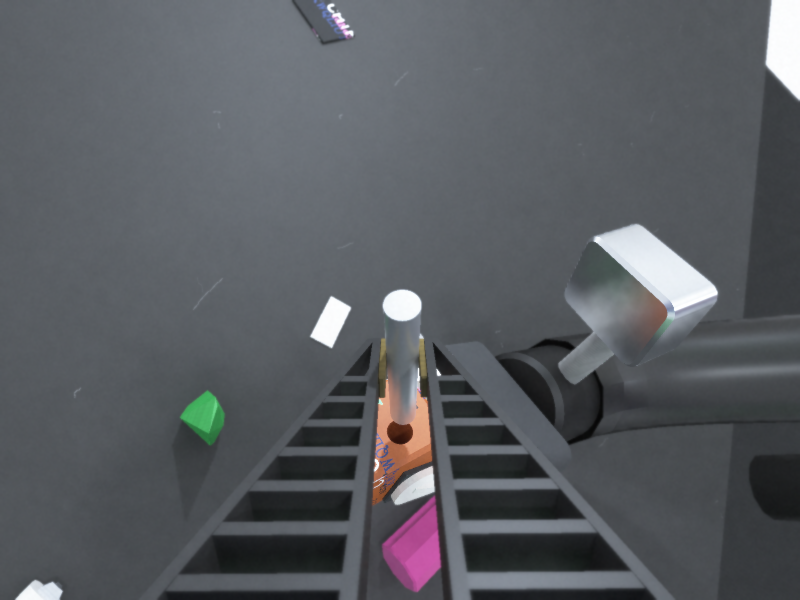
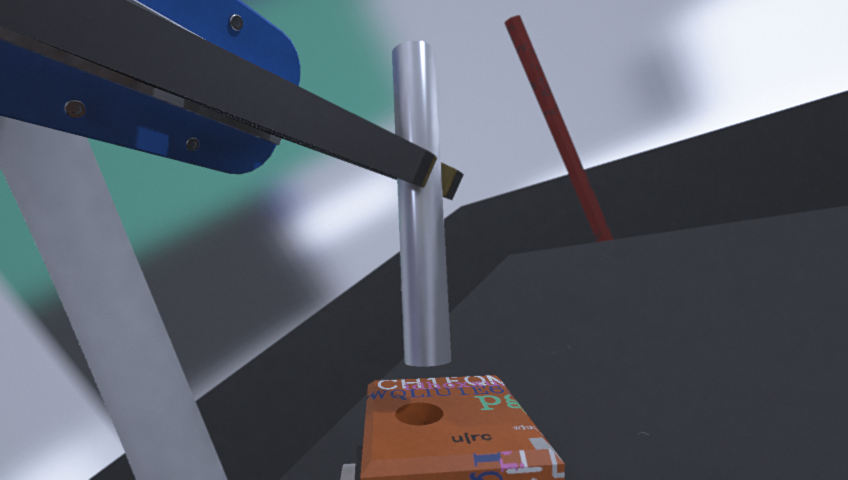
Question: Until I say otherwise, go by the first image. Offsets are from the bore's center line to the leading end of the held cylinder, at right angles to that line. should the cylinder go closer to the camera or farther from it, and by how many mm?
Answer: closer to the camera, 2.0 mm
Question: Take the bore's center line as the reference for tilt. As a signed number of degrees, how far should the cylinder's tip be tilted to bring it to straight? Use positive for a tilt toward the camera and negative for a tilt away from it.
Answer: +7°
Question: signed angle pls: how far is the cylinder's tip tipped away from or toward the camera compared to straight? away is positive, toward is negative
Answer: +7°
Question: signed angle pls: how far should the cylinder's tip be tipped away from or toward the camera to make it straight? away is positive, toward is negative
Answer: -7°
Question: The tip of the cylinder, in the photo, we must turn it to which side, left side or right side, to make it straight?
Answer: left
